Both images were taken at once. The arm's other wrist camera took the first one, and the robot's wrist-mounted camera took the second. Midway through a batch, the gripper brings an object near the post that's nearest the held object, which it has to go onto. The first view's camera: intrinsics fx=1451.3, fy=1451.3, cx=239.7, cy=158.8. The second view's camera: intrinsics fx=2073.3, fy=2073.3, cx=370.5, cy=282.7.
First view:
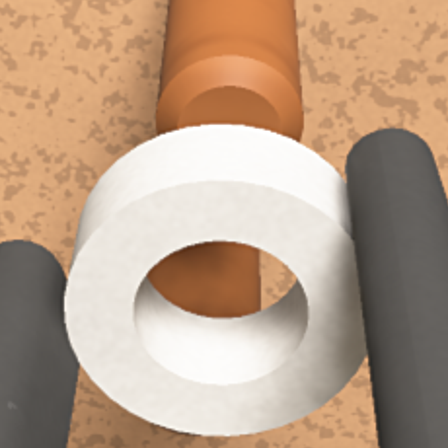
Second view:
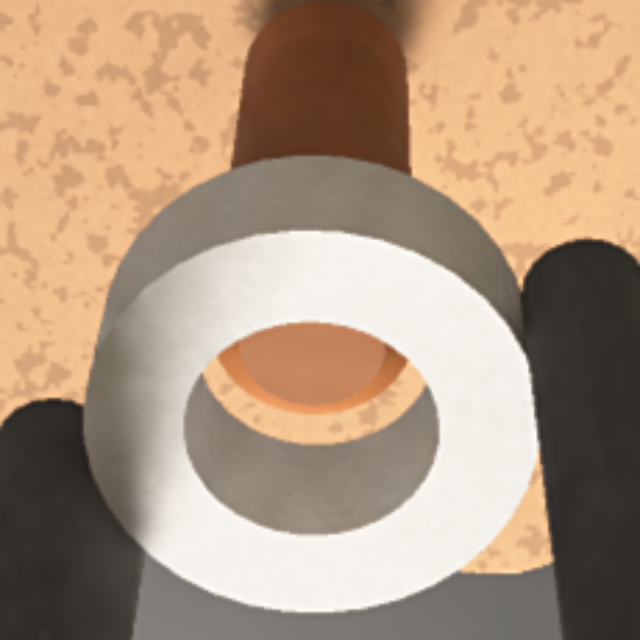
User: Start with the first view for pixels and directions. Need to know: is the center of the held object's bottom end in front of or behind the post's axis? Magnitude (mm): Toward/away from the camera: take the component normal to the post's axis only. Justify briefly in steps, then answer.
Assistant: The first view: leading end at (222, 251), post at (229, 133)
The second view: leading end at (315, 344), post at (312, 344)
Let g be the gap along the axis, d the offset away from the first view's camera, and s the offset to the right in the first view
s ≈ -0.4 mm
In the first view it looks 8.9 mm out along the axis: 0.48 g + 0.88 d = 8.9
In the second view it looks 0.0 mm out along the axis: 0.52 g - 0.85 d + 0.03 s = 0.0
Solving: g = 8.8 mm, d = 5.3 mm
So: 5.3 mm behind
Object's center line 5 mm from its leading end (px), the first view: (221, 289)
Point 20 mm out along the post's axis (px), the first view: (227, 277)
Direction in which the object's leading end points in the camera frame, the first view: [0.00, -0.49, 0.87]
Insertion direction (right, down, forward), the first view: [0.00, -0.49, 0.87]
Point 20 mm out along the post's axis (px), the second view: (301, 560)
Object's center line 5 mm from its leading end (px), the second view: (313, 397)
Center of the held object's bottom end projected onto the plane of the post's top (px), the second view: (319, 261)
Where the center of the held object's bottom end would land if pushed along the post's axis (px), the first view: (223, 191)
